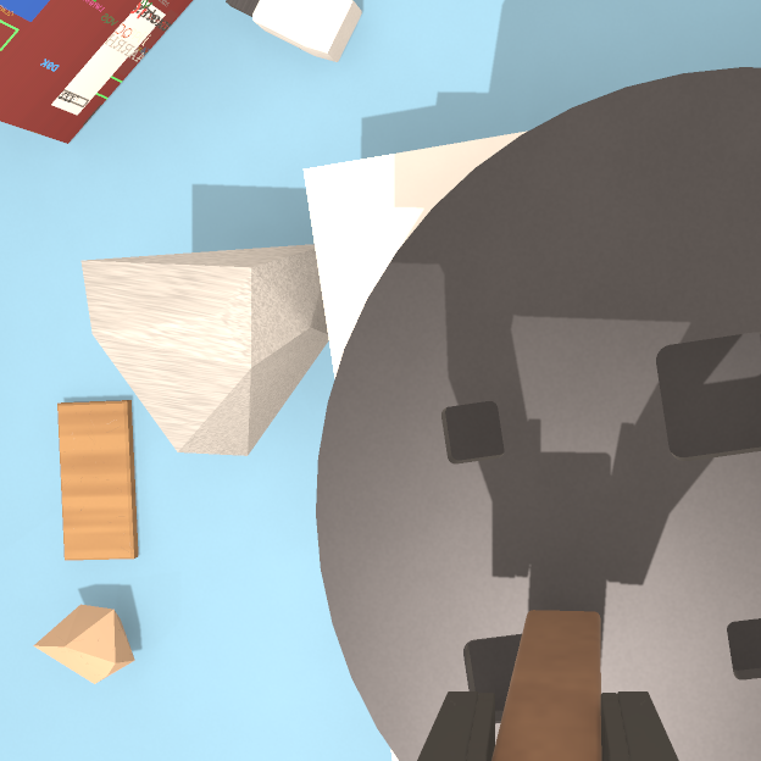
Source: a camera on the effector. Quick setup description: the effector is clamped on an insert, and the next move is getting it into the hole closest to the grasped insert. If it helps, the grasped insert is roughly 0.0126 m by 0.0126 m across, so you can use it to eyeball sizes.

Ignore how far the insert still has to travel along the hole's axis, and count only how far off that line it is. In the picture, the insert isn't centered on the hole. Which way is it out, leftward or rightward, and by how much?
Rightward, 8 mm
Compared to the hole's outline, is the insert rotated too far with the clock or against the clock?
with
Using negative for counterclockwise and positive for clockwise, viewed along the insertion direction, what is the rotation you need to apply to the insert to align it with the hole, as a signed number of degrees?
-9°
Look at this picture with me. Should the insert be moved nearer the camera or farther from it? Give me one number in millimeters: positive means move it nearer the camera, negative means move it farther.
-8 mm
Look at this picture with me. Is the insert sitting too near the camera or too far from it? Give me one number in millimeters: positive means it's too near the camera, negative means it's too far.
+8 mm
